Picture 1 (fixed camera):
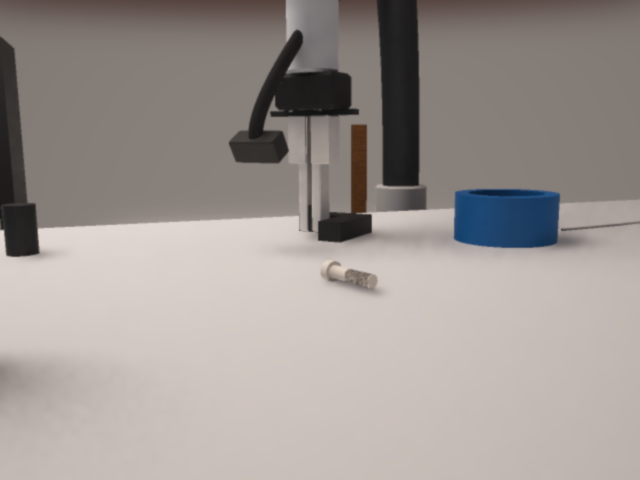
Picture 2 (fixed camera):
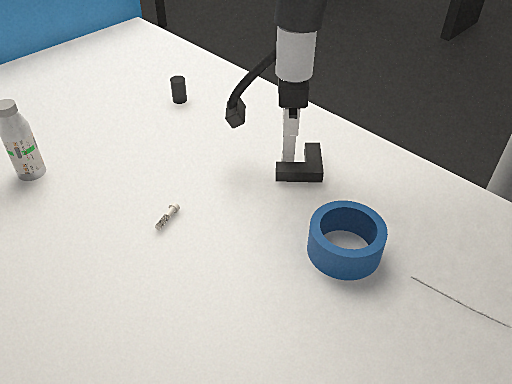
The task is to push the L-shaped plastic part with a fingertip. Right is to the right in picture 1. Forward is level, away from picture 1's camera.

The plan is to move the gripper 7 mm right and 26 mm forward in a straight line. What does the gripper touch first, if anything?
The L-shaped plastic part
